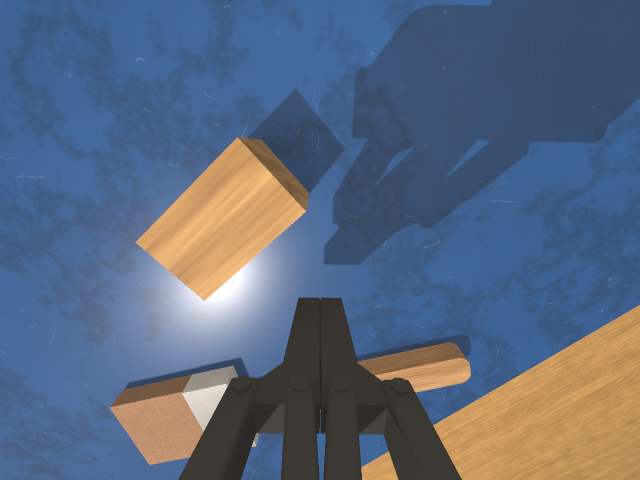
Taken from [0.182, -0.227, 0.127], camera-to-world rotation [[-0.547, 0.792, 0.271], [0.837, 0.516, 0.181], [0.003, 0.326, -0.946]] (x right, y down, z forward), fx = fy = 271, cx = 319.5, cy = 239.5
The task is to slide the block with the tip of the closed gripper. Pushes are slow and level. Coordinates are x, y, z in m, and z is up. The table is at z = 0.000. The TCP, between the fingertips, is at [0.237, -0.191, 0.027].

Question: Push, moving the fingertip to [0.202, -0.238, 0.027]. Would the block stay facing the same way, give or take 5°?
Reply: No.

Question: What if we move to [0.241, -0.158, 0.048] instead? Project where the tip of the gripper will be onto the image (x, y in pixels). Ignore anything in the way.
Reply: [387, 387]

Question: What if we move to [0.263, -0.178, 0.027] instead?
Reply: [313, 361]
